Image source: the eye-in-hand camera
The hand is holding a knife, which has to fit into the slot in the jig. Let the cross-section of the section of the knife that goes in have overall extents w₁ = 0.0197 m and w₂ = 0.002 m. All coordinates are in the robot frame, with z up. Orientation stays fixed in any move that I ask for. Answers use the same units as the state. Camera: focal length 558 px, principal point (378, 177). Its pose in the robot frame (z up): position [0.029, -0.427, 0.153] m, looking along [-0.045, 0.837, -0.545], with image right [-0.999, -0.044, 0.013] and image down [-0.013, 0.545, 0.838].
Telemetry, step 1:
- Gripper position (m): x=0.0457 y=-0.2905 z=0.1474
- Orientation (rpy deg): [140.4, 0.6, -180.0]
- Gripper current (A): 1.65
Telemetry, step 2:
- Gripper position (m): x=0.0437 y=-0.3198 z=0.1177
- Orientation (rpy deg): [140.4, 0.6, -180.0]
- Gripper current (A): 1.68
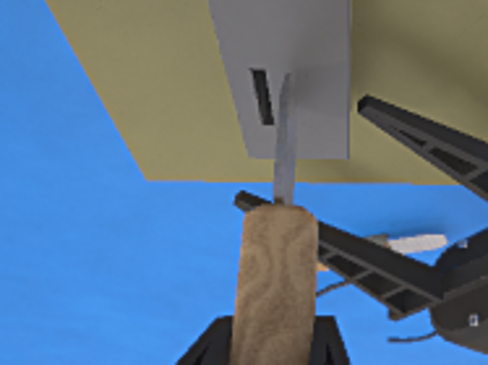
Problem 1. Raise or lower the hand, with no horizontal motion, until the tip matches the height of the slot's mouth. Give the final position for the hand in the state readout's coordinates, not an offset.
x=0.0437 y=-0.3198 z=0.1169
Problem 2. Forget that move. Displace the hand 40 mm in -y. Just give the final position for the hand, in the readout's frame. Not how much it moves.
x=0.0437 y=-0.3598 z=0.1177
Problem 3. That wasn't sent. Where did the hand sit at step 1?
x=0.0457 y=-0.2905 z=0.1474
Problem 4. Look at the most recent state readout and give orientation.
[140.4, 0.6, -180.0]
